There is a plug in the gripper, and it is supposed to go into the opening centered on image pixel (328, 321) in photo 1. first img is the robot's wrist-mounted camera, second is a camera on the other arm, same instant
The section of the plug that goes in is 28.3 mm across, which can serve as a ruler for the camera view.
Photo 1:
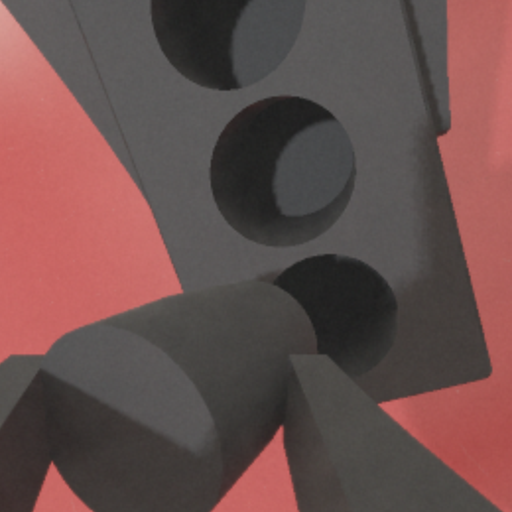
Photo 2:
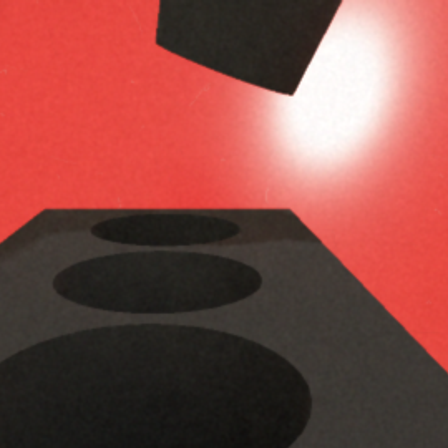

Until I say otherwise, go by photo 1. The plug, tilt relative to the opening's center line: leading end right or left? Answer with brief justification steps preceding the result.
Leading end at x=256, y=343
30 mm back along its center line: x=163, y=407
If it were straight, that would be at x=228, y=420
The difference has a component of 68.4 px left
At about 7.16 px/mm, that's 68.4 / 7.16 = 9.6 mm
Its tail end leans asin(9.6 / 30) = 19° that way, so its leading end points right
=> right
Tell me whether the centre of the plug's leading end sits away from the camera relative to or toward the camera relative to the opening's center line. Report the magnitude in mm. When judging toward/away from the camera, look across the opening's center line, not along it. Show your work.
Photo 1: leading end at x=256, y=343, opening at x=328, y=321
Photo 2: leading end at x=225, y=69, opening at x=165, y=227
Let g be the gap along the axis, d the offset away from photo 1's camera, and s the offset to the right in photo 1
s ≈ -12.6 mm
In photo 1 it looks 4.7 mm out along the axis: 0.32 g + 0.94 d + 0.14 s = 4.7
In photo 2 it looks 23.4 mm out along the axis: 0.98 g + 0.17 d + 0.1 s = 23.4
Solving: g = 25.5 mm, d = -1.8 mm
=> 1.8 mm toward
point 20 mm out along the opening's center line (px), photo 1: x=325, y=355
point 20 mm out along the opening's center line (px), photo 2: x=163, y=109
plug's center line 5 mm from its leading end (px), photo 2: x=237, y=31
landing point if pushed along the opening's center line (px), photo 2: x=220, y=237
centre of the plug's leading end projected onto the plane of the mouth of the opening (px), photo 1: x=272, y=301
